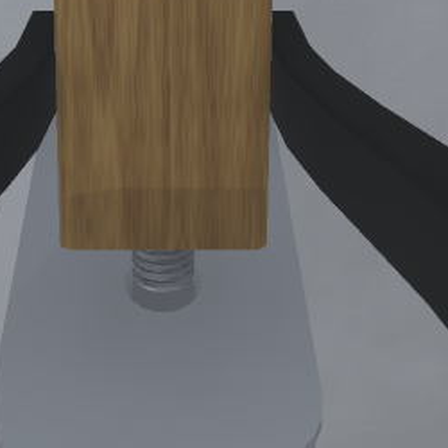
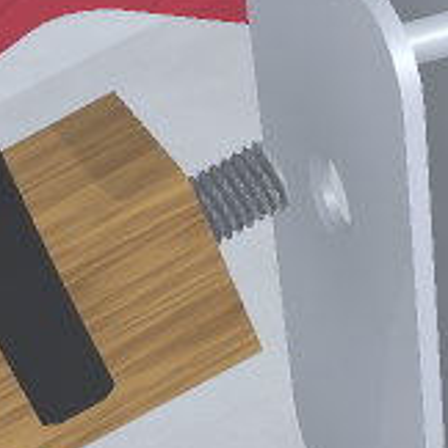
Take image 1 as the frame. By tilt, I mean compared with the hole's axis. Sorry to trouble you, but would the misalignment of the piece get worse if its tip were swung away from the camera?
No
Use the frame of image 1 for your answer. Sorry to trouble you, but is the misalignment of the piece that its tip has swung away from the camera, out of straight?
No
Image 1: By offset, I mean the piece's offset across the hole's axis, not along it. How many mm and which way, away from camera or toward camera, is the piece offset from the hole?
5.8 mm toward the camera.
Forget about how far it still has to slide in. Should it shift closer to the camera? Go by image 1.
No
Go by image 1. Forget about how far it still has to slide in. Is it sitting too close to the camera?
Yes
